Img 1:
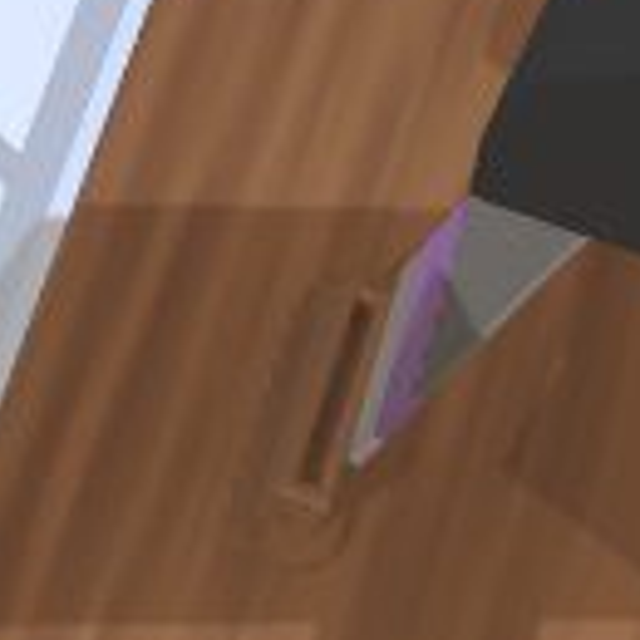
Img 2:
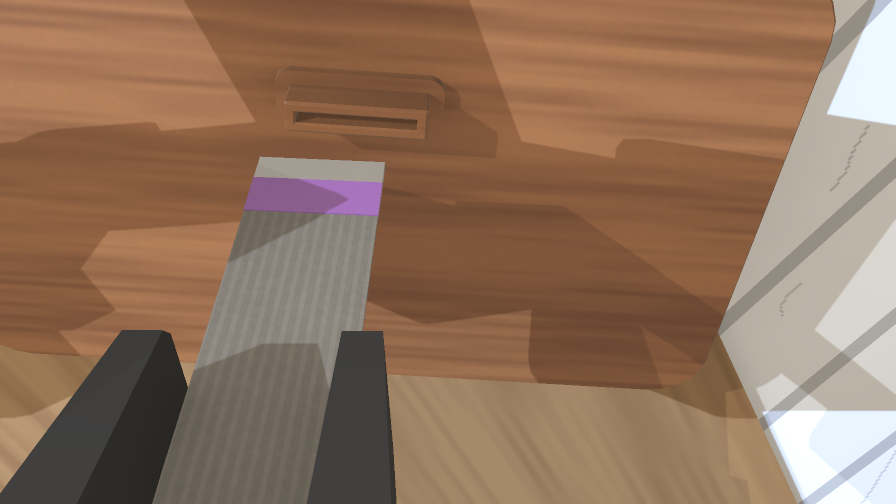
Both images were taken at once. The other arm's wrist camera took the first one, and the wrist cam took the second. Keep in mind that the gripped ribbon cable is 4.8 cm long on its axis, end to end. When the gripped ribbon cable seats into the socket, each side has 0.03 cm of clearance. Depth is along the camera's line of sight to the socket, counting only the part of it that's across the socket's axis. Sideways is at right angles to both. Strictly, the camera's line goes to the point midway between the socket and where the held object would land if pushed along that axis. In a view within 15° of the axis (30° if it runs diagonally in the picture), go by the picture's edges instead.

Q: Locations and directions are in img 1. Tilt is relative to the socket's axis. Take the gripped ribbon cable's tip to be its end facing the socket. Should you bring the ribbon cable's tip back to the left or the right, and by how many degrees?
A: The right, 4°
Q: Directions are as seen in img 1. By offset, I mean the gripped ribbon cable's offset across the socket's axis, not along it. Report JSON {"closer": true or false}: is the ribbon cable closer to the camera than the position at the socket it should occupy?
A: {"closer": true}
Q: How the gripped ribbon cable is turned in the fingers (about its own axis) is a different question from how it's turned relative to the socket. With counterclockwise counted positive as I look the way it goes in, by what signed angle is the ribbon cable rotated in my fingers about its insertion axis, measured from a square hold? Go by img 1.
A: -3°
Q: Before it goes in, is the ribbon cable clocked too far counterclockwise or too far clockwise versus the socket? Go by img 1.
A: counterclockwise
